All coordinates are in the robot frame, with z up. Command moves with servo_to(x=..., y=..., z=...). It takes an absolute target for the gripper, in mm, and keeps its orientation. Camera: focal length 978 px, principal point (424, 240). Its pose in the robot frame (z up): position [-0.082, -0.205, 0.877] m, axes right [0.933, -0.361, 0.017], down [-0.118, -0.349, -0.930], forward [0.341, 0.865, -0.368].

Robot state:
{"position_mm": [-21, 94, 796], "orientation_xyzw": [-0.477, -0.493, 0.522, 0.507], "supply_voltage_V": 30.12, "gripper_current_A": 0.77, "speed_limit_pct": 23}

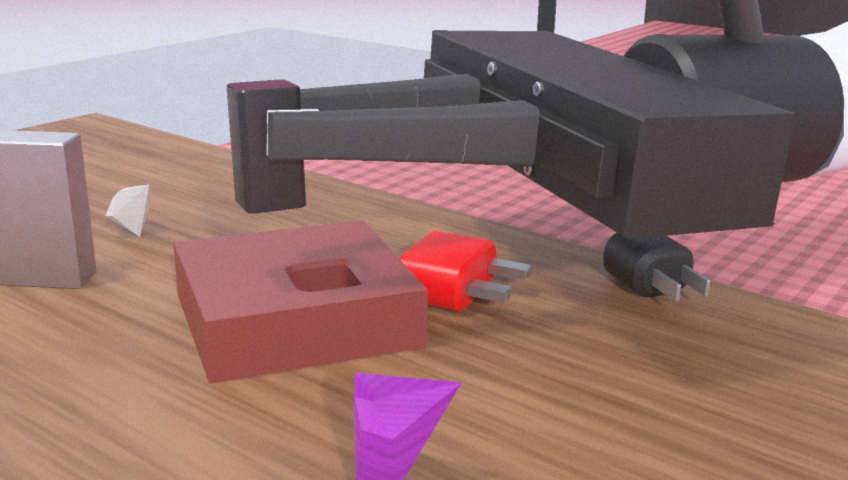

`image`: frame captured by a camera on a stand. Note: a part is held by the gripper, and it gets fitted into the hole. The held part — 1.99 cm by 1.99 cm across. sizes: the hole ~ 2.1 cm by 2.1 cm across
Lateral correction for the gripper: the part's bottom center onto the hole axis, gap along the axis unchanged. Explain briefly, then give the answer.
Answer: Now at [-21, 94, 796]
Move by [18, -1, 0]
x: -21 + 18 = -3
y: 94 - 1 = 93
z: 796 + 0 = 796
Answer: servo_to(x=-3, y=93, z=796)
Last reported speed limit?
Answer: 23%
